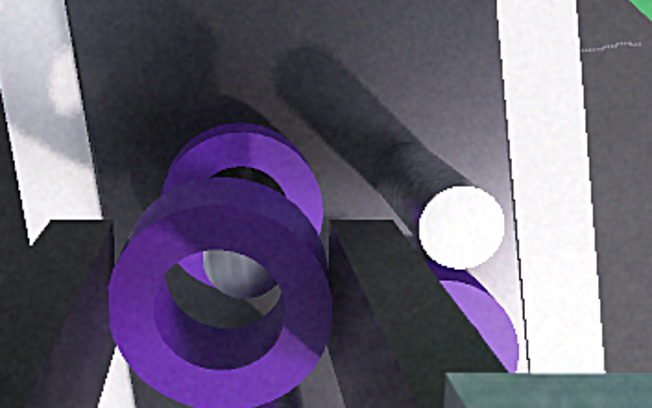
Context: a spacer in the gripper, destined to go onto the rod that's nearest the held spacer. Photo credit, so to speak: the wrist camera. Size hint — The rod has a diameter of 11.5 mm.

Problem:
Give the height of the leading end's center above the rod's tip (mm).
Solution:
4.2

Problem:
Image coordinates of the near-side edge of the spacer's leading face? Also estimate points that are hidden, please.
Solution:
x=218, y=176

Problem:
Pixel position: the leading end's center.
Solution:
x=224, y=274

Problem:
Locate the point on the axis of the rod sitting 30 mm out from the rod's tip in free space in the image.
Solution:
x=253, y=354

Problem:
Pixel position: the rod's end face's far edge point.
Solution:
x=246, y=298

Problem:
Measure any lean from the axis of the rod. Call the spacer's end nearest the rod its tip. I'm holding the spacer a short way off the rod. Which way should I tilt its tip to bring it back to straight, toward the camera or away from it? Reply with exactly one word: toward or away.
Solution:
away

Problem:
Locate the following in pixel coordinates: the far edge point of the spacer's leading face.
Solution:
x=230, y=365

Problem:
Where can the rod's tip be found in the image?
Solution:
x=245, y=258

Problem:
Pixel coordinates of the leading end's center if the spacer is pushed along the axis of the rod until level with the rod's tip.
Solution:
x=224, y=263

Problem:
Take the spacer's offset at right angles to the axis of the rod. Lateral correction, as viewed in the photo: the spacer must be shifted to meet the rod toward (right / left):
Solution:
Right

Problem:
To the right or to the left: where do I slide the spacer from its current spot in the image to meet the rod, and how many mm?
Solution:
To the right, 2.8 mm

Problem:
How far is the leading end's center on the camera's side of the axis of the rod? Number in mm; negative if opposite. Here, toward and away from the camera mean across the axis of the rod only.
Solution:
-0.6

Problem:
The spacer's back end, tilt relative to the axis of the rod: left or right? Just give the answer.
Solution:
left

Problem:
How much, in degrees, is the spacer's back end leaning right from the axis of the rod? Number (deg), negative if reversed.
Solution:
-4

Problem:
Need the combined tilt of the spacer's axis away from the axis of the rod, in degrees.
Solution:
7
